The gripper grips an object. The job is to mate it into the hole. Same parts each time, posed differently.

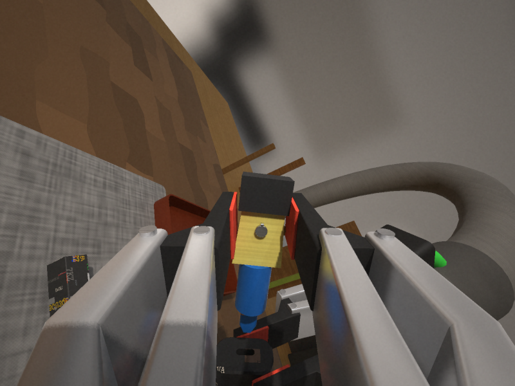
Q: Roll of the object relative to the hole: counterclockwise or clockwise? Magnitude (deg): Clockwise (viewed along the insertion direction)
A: 0°

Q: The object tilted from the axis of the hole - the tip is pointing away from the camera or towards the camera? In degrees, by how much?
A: towards, 3°
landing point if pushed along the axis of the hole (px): [245, 351]

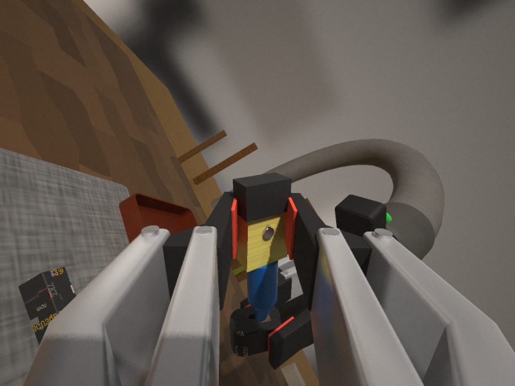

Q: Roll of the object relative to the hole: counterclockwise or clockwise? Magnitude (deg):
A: counterclockwise, 15°

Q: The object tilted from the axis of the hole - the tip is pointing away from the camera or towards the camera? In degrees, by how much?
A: away, 1°
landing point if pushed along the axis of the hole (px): [261, 334]

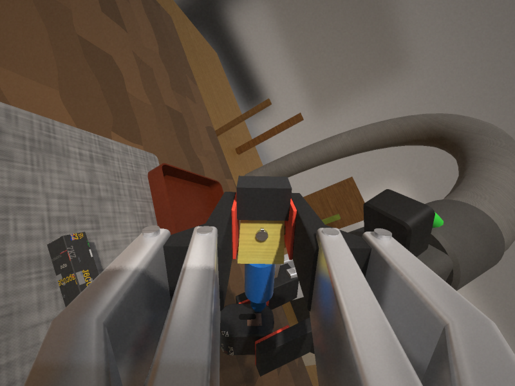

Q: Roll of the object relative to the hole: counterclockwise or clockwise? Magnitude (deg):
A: clockwise, 2°

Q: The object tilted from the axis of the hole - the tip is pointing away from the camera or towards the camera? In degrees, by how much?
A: 0°
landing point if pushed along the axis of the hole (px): [258, 310]

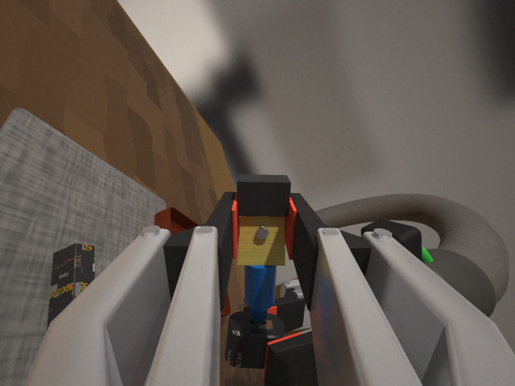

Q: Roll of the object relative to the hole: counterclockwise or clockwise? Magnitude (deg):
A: clockwise, 2°

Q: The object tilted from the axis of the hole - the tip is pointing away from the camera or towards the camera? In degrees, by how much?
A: away, 14°
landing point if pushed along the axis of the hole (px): [258, 324]

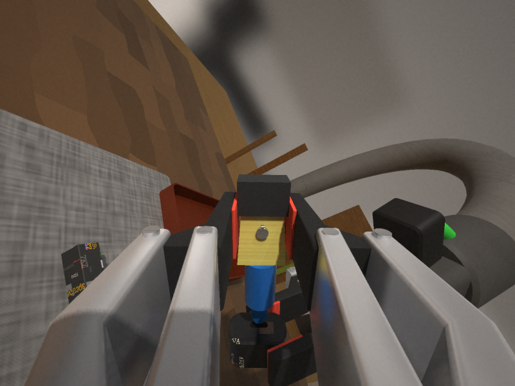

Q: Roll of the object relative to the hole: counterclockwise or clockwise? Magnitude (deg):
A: 0°

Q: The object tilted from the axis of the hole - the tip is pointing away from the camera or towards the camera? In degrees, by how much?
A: 0°
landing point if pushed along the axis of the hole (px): [258, 324]

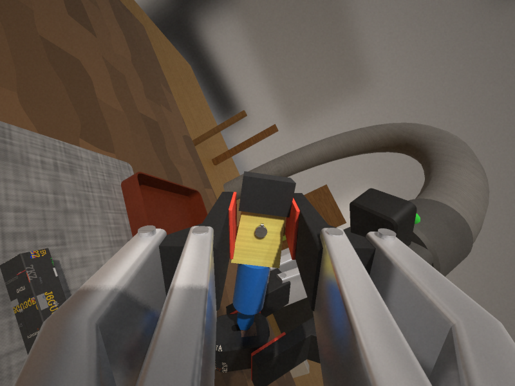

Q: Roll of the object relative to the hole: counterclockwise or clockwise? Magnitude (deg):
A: clockwise, 8°

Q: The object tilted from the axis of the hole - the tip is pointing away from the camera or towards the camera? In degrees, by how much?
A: towards, 9°
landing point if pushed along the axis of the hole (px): [243, 329]
